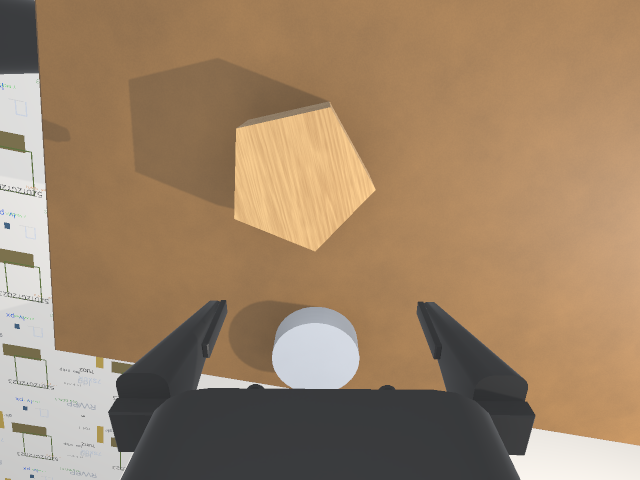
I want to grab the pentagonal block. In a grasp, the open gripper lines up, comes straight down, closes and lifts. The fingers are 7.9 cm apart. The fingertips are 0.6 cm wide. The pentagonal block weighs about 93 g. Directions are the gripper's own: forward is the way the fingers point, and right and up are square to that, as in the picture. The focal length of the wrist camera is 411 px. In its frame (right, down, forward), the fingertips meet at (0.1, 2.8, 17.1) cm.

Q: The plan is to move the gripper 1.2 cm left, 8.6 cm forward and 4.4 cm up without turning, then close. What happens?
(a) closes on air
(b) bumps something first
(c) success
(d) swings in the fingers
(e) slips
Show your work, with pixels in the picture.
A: Open fingertips: (232, 158) and (371, 159)
Their height above the table: 1.8 cm
Way in: clear.
The fingers overlap it by 1.9 cm from their tips.
Width at the pads: 6.8 cm
Once gripped, the pads press on it about 20° from head-on.
Weight: about 93 g
Center of mass: (300, 173), 0.8 cm horizontally from the middle of where it's gripped
The pads can hold that.
Answer: c

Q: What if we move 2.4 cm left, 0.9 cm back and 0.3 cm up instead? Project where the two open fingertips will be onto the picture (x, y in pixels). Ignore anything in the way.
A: (160, 312) and (361, 313)

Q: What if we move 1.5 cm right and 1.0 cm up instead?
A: (261, 286) and (455, 287)

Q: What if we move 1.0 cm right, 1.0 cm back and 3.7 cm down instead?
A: (251, 393) and (436, 394)
